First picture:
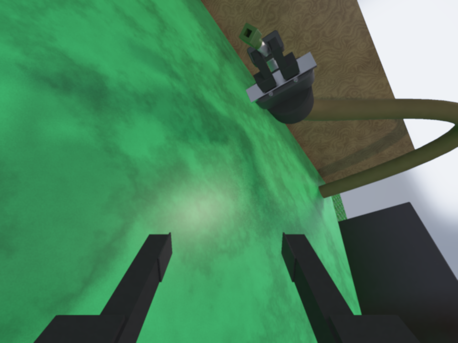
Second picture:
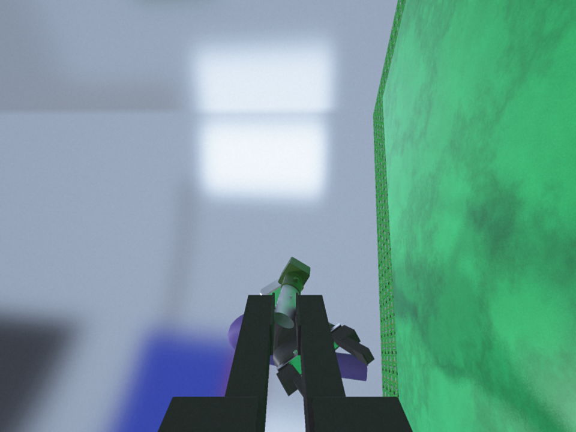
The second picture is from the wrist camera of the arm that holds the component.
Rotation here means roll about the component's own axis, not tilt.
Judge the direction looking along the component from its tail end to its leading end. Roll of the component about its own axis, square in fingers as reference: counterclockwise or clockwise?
clockwise
